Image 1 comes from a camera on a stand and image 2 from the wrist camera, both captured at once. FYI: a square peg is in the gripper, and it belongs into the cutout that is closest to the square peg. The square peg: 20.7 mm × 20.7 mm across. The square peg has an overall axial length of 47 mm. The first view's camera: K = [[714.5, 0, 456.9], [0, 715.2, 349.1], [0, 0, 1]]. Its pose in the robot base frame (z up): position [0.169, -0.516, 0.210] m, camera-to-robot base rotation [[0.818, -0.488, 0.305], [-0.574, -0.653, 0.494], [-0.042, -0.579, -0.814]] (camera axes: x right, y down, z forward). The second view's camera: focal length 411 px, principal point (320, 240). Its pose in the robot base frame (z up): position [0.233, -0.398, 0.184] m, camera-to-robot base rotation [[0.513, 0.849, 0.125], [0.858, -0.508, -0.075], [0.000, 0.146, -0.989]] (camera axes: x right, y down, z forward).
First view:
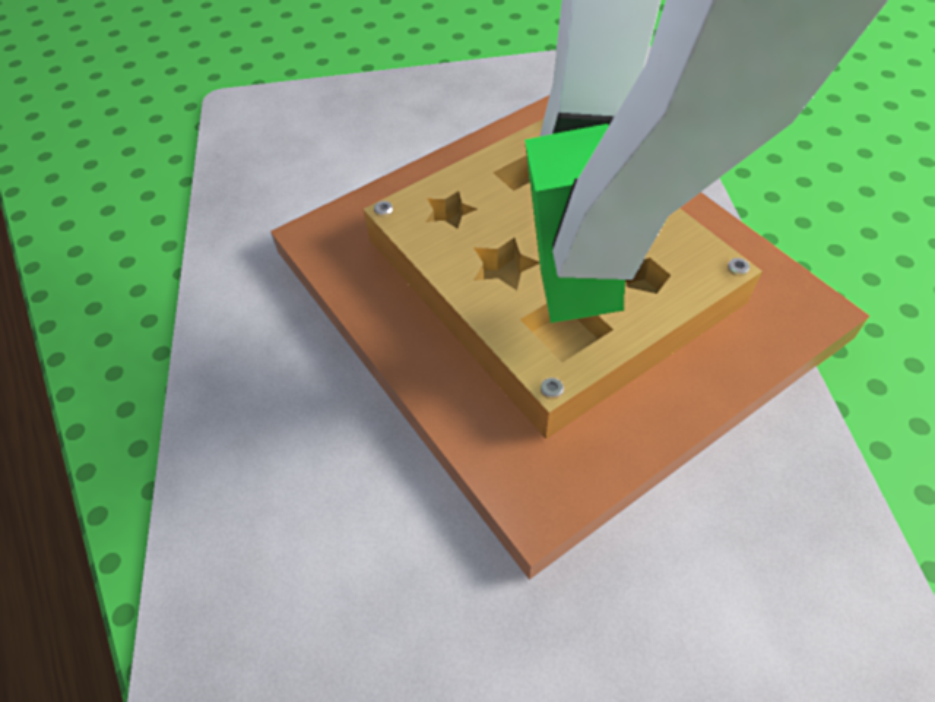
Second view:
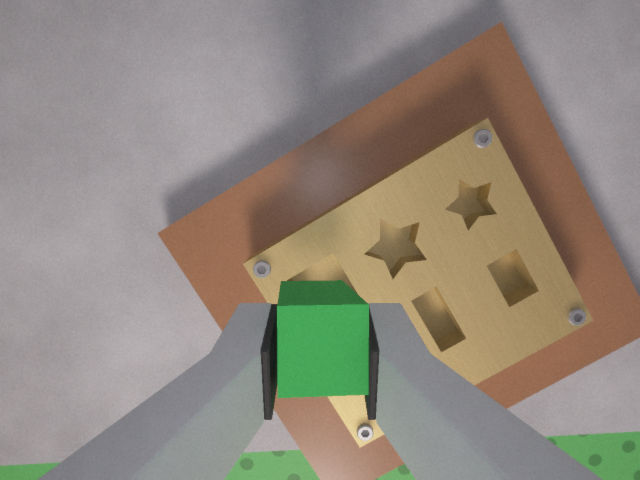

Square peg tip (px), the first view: (581, 290)
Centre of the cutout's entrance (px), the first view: (566, 324)
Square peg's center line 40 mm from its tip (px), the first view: (574, 178)
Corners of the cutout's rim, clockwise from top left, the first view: (519, 319), (570, 288), (614, 329), (562, 362)
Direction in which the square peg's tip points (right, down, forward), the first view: [0.17, 0.62, 0.76]
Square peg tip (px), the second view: (311, 311)
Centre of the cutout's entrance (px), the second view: (323, 289)
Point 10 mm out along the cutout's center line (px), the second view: (323, 296)
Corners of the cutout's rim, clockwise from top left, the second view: (286, 280), (333, 253), (360, 298), (314, 324)
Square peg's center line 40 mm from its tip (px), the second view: (321, 342)
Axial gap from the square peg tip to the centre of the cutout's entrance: 21.3 mm
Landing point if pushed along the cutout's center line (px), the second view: (312, 293)
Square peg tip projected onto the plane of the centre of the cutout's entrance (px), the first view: (574, 334)

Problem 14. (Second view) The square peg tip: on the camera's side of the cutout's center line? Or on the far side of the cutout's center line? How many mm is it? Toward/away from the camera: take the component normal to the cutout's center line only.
Far side, 1.8 mm

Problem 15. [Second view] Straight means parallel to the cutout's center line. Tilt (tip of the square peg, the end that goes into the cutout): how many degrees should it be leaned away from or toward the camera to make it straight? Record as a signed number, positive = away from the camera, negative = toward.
-7°

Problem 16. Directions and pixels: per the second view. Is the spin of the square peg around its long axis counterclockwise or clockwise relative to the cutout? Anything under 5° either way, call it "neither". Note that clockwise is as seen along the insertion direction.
Clockwise

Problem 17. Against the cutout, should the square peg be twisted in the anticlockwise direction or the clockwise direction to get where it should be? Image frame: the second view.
anticlockwise

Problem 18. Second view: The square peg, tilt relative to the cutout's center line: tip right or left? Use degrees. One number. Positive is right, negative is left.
-4

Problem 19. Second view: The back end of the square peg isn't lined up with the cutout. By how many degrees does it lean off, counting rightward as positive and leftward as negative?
+4°

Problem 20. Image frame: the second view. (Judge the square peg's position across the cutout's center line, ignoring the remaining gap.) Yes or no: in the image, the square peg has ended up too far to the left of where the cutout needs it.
Yes

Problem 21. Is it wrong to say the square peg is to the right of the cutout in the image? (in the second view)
Yes

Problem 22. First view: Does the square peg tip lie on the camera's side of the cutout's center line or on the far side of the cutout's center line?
Camera's side

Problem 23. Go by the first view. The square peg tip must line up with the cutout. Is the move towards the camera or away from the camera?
Away
